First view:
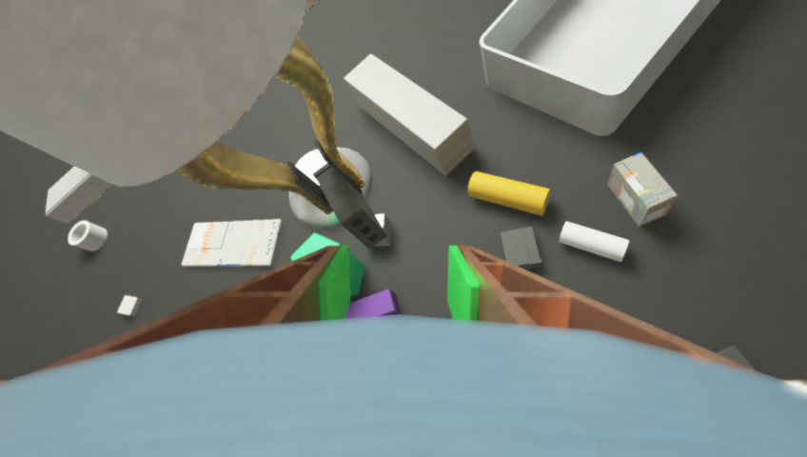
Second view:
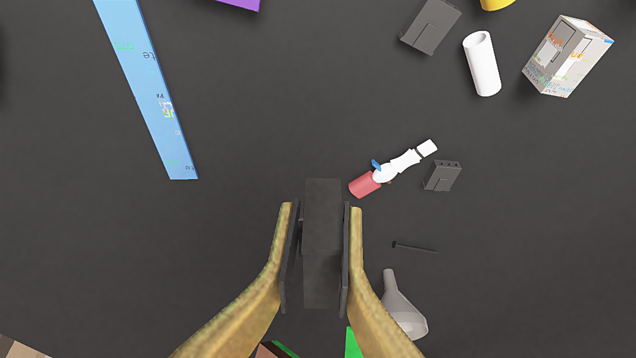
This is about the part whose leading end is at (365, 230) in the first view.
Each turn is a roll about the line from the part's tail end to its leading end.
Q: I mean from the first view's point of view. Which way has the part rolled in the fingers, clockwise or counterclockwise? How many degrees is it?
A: clockwise, 4 degrees
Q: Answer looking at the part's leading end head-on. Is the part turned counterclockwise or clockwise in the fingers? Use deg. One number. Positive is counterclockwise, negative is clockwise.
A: -4
